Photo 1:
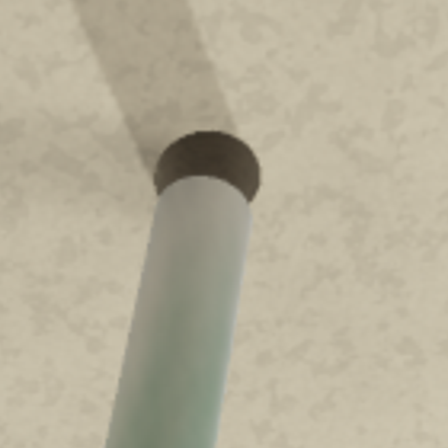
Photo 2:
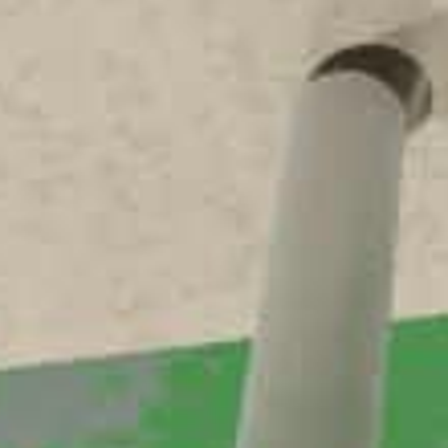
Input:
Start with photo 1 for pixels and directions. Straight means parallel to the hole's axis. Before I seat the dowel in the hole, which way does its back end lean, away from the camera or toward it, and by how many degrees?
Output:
Away from the camera, by 3.3 degrees.
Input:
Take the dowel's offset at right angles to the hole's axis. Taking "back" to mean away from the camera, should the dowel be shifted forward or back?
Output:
forward
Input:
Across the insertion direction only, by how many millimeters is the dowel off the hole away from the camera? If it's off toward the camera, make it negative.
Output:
+1 mm
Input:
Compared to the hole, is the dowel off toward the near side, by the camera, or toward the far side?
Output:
Toward the far side, 1 mm.
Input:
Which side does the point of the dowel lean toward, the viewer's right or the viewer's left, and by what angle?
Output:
The viewer's right, 8.5°
